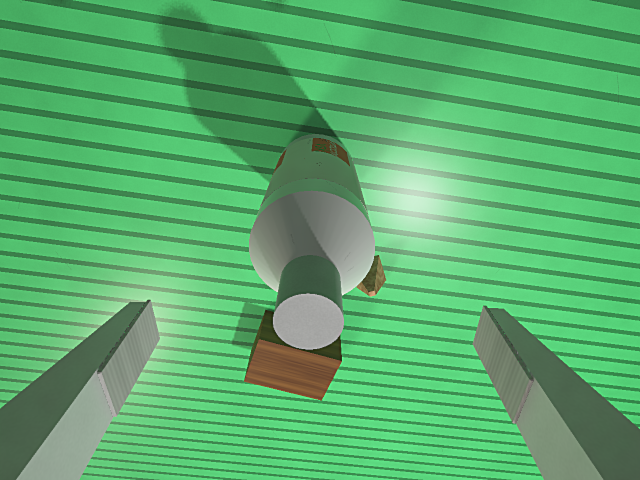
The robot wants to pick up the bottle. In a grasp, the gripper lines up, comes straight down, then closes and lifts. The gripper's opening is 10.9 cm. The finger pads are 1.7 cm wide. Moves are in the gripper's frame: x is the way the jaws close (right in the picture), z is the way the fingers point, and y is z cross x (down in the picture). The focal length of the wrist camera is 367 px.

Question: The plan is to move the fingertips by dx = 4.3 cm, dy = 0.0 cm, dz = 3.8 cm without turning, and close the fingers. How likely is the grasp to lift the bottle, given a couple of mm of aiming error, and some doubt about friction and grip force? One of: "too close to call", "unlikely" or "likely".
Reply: unlikely
